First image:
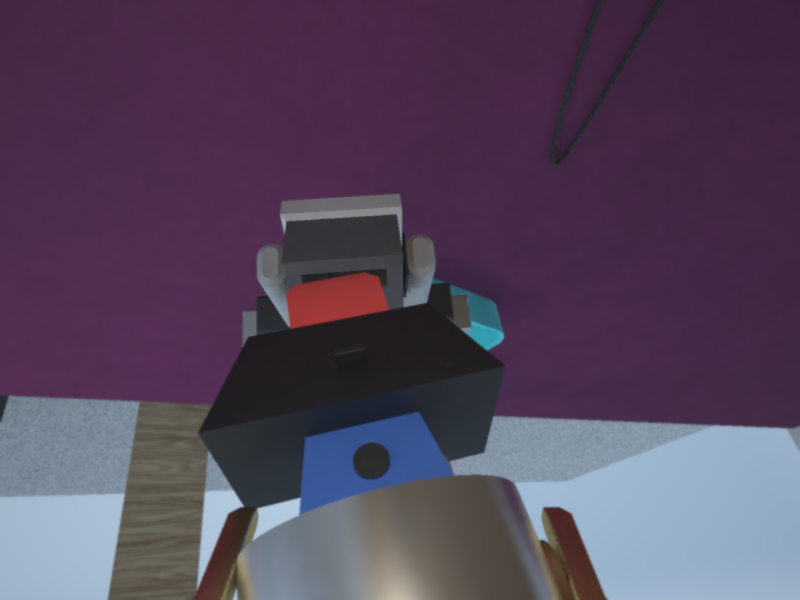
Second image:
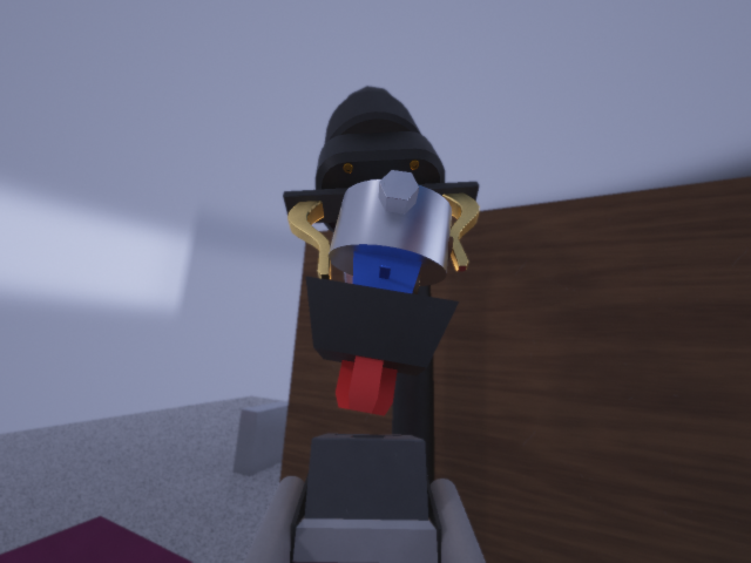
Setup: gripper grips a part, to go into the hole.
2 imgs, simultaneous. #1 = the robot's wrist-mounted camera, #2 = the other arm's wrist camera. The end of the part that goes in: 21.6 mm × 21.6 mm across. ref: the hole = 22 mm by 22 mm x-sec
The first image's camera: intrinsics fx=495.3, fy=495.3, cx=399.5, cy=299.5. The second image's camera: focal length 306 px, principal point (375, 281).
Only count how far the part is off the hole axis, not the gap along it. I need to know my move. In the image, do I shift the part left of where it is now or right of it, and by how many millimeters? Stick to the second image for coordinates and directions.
Right of it, 2.7 mm
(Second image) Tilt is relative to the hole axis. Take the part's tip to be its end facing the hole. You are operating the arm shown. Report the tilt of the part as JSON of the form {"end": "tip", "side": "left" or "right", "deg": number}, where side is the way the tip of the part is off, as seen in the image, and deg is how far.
{"end": "tip", "side": "left", "deg": 9}
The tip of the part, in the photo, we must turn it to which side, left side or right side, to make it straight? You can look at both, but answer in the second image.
right
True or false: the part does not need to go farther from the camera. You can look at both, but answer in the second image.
True
